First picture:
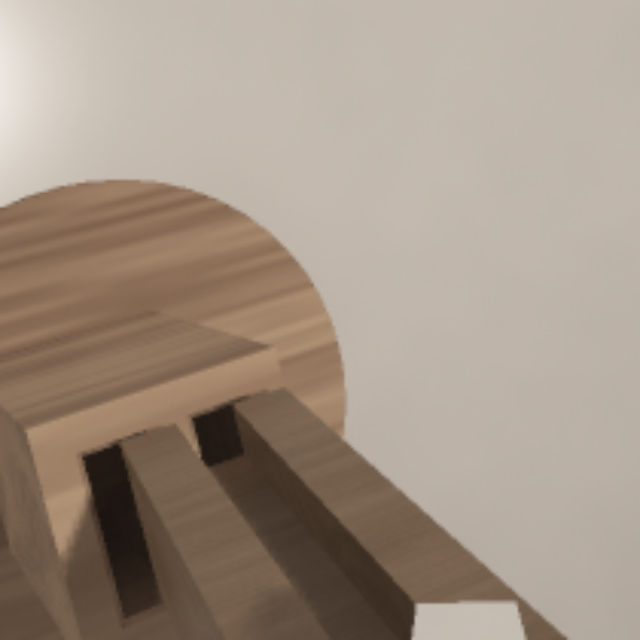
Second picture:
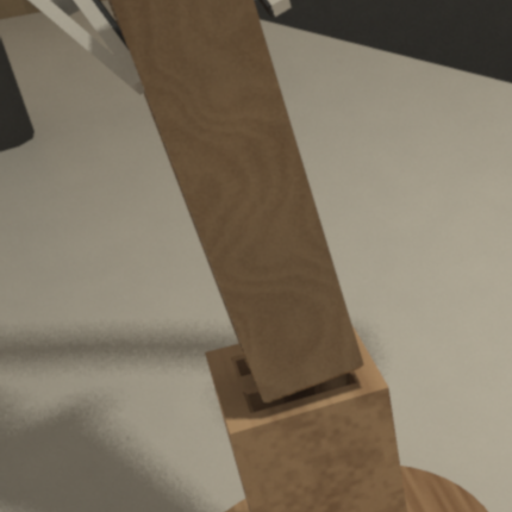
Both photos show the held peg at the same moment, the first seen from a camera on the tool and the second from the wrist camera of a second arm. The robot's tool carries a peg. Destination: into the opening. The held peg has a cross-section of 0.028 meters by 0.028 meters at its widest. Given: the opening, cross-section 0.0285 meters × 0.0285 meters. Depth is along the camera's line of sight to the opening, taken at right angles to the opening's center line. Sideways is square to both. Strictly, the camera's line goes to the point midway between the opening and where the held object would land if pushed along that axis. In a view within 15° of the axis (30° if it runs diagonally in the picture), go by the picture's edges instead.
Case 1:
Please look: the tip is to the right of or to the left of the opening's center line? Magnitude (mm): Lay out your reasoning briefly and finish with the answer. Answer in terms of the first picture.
Tip at [221, 488], opening at [187, 508]
Gap along the axis ≈ 3.9 mm
Pushed straight in, it lands at [214, 483]
Its miss has a component of 26.9 px right
Scale that way ≈ 5.75 px/mm
Offset = 26.9 / 5.75 = 4.7 mm
Answer: Right, 4.7 mm

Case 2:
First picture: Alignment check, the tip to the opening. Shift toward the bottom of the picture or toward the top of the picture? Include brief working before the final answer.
Tip at [221, 488], opening at [187, 508]
Gap along the axis ≈ 3.9 mm
Pushed straight in, it lands at [214, 483]
Its miss has a component of 21.1 px toward the top of the picture
Scale that way ≈ 5.89 px/mm
Offset = 21.1 / 5.89 = 3.6 mm
Answer: Down

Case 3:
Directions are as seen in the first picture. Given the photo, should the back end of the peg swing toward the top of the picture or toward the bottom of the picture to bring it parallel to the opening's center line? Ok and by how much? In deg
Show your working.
Tip at [221, 488]
50 mm back along its center line: [316, 620]
If it were straight, that would be at [347, 572]
The difference has a component of 44.5 px toward the bottom of the picture
At about 7.75 px/mm, that's 44.5 / 7.75 = 5.7 mm
Its back end leans asin(5.7 / 50) = 7° that way, so its tip points toward the top of the picture
Answer: Up, 7°

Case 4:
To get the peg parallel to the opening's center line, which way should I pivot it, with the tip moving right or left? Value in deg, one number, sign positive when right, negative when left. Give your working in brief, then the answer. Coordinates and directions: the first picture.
Tip at [221, 488]
50 mm back along its center line: [316, 620]
If it were straight, that would be at [347, 572]
The difference has a component of 29.8 px left
At about 7.19 px/mm, that's 29.8 / 7.19 = 4.1 mm
Its back end leans asin(4.1 / 50) = 5° that way, so its tip points right
Answer: -5

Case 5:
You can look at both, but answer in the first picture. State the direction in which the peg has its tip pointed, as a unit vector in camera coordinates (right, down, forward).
[-0.41, -0.11, 0.91]

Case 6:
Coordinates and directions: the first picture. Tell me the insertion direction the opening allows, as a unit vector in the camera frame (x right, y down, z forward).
[-0.48, 0.01, 0.87]

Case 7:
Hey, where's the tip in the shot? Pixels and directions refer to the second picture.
[304, 365]

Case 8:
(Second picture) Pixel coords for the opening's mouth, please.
[294, 369]

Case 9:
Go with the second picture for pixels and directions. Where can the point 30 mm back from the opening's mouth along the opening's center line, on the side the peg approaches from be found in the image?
[274, 280]

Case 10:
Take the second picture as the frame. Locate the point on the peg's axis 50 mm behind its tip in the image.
[249, 204]

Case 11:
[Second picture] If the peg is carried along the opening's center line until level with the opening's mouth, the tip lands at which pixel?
[306, 376]

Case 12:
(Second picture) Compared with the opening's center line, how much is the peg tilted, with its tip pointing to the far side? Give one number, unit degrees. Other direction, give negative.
-6

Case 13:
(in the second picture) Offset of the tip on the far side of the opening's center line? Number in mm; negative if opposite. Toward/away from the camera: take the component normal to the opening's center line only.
-5.1

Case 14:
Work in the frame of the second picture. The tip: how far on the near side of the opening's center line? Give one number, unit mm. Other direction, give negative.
5.1
